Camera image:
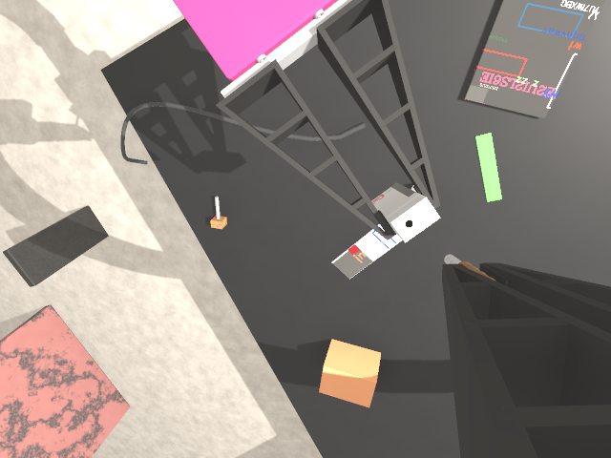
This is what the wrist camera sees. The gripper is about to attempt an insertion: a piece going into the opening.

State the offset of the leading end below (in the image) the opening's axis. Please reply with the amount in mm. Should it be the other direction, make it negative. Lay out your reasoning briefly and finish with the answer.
Leading end at (449, 259), opening at (409, 223)
Gap along the axis ≈ 56.5 mm
Pushed straight in, it lands at (406, 223)
Its miss has a component of 0.5 px up in the image
Scale that way ≈ 2.01 px/mm
Offset = 0.5 / 2.01 = 0.2 mm
=> -0.2

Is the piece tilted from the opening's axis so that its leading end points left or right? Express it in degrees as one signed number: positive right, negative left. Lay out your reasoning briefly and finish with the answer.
Leading end at (449, 259)
10 mm back along its center line: (460, 267)
If it were straight, that would be at (460, 268)
The difference has a component of 0.1 px left
At about 3.12 px/mm, that's 0.1 / 3.12 = 0.0 mm
Its tail end leans asin(0.0 / 10) = 0° that way
=> 0

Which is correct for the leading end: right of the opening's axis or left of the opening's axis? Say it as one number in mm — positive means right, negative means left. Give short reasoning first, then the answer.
Leading end at (449, 259), opening at (409, 223)
Gap along the axis ≈ 56.5 mm
Pushed straight in, it lands at (406, 223)
Its miss has a component of 2.9 px left
Scale that way ≈ 2.05 px/mm
Offset = 2.9 / 2.05 = 1.4 mm
=> -1.4

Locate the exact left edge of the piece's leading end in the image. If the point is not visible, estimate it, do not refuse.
(444, 259)

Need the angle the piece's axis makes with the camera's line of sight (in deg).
26°
